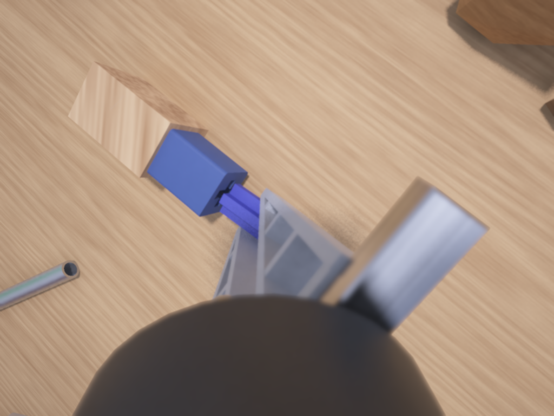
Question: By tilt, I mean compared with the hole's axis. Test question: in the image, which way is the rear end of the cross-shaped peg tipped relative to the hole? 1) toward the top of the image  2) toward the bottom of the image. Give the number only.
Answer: 1
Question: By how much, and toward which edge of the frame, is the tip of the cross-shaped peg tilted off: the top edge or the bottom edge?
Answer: 4° toward the bottom edge
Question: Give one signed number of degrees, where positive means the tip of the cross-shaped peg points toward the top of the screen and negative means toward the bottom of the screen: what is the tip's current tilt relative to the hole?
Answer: -4
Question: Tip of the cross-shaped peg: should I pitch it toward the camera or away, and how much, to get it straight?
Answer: Toward, 6°
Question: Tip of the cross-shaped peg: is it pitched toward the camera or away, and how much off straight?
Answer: Away, 6°
